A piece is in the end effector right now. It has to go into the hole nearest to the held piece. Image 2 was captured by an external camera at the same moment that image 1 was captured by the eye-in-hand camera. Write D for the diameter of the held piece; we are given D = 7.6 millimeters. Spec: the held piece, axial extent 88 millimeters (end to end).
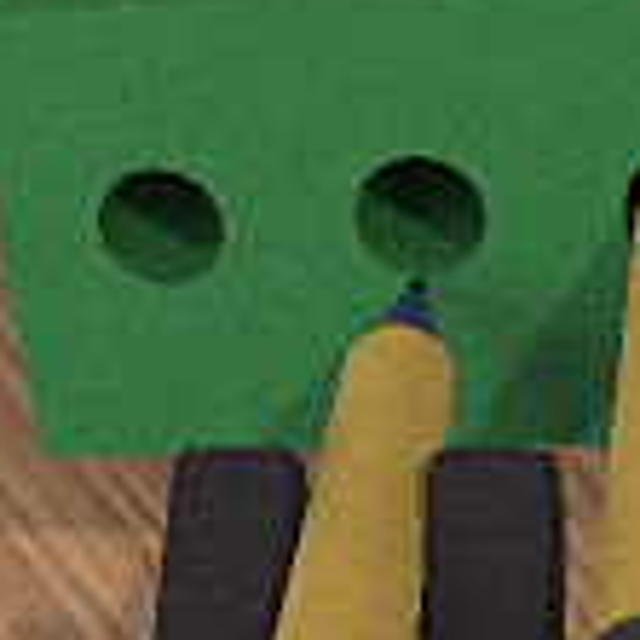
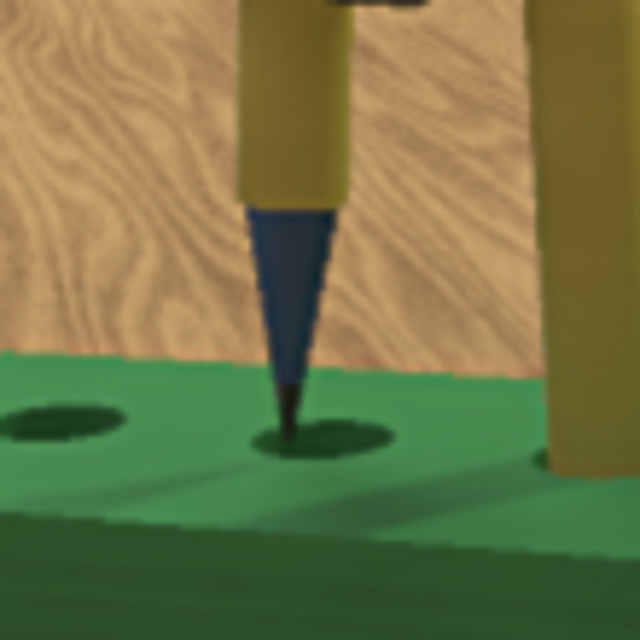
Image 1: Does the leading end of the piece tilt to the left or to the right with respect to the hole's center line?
Left

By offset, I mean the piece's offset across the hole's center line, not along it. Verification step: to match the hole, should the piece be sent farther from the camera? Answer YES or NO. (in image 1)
NO

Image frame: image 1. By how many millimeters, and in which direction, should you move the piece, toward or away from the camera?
4 mm toward the camera

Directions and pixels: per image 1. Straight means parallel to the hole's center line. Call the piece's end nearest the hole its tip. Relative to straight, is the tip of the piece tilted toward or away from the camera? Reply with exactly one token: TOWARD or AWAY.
AWAY

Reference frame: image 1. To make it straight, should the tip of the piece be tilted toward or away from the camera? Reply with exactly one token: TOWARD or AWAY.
TOWARD
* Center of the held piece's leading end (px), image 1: (418, 281)
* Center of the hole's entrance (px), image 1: (420, 217)
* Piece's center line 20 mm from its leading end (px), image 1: (393, 402)
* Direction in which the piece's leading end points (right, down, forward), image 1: [-0.04, -0.46, 0.89]
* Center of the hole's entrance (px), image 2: (322, 439)
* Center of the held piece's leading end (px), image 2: (288, 440)
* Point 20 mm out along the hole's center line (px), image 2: (303, 147)
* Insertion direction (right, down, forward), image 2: [0.08, 0.99, 0.15]
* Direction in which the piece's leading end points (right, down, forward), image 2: [-0.01, 0.99, 0.13]
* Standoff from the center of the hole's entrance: 1 mm
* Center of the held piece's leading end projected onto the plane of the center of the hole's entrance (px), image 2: (289, 458)
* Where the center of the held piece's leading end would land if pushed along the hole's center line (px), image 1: (420, 273)
